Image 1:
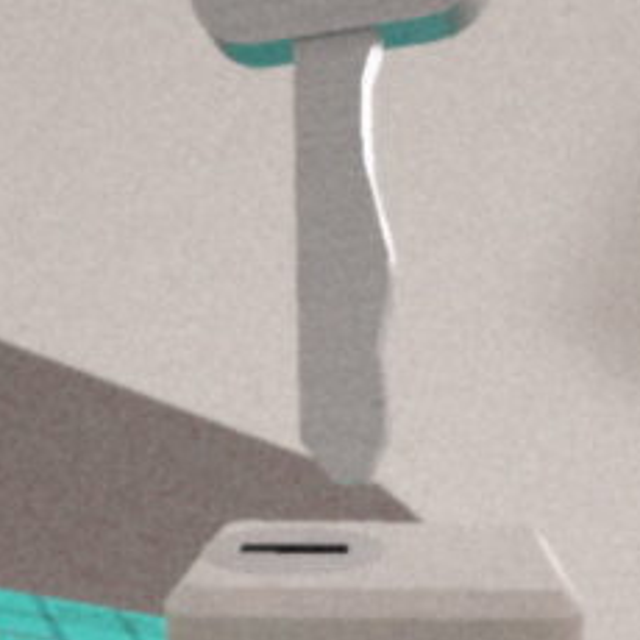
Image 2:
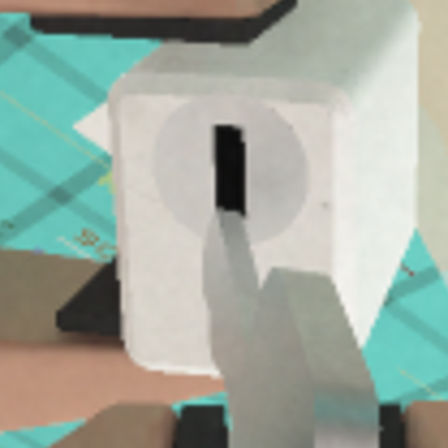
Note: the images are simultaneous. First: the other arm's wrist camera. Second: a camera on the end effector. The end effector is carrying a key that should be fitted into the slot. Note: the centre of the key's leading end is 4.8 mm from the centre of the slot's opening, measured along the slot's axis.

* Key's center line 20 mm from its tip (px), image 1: (346, 201)

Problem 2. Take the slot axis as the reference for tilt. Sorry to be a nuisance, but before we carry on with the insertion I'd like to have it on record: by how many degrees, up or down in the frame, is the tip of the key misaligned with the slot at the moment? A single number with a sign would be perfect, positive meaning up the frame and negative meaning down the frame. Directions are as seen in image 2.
-2°

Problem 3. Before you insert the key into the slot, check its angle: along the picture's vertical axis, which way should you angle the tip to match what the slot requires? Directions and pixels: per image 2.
Up
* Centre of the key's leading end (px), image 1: (351, 482)
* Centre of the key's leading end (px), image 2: (217, 240)

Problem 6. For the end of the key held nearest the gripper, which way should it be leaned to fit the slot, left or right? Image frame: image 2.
left

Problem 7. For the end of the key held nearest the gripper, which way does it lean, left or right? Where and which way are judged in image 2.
right
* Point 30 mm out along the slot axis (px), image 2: (96, 327)
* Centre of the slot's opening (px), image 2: (230, 171)
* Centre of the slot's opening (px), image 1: (294, 549)

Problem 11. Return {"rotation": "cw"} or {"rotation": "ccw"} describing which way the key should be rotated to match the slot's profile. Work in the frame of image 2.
{"rotation": "ccw"}

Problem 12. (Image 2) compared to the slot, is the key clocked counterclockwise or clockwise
clockwise
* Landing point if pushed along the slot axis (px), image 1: (352, 549)

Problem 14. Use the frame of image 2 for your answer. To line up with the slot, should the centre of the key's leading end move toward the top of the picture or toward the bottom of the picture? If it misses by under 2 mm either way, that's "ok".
Up

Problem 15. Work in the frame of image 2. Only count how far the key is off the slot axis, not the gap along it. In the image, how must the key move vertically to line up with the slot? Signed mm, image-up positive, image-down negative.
+4 mm
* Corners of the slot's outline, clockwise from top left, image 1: (243, 543), (349, 545), (347, 554), (237, 553)
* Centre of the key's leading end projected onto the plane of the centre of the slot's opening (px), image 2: (233, 218)
